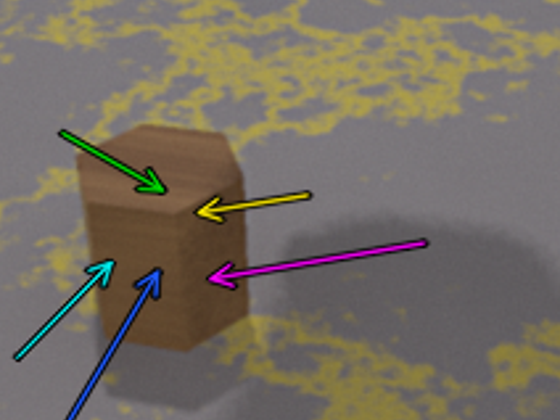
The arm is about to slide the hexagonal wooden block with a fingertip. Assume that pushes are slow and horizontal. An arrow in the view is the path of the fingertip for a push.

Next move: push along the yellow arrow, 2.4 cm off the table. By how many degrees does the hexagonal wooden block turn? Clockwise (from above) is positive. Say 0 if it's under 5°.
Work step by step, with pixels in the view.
The push goes from [308, 195] to [198, 212].
In the view, it goes mostly left.
The center of mass is at [164, 236]. Projected to the push's height, it's at [162, 218].
The push's line passes through the center of mass.
Pushing left, through the center of mass, slides it with almost no turn.
Answer: 0
